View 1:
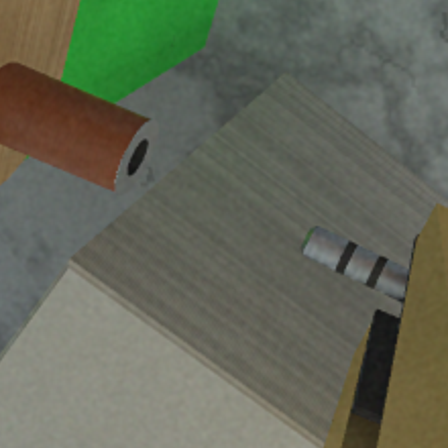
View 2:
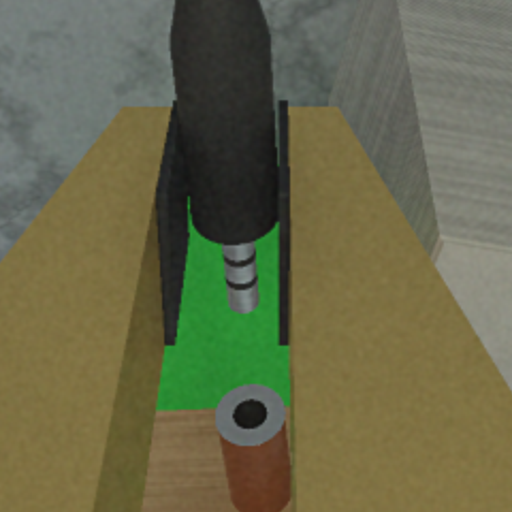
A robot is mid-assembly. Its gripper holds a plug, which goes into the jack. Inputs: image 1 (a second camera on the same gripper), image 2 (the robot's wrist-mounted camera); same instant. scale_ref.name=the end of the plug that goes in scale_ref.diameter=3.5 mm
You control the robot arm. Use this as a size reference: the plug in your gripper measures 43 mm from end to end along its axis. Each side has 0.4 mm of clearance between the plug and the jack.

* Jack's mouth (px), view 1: x=137, y=157
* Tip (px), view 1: x=306, y=238
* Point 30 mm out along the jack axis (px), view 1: x=405, y=270
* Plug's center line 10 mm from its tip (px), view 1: x=392, y=279
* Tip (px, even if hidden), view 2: x=243, y=304
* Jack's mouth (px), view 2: x=250, y=414
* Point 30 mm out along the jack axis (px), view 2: x=222, y=233
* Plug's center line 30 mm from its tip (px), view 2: x=224, y=89
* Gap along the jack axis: 19.1 mm
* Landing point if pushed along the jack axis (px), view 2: x=259, y=413
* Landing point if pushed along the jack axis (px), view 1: x=135, y=166
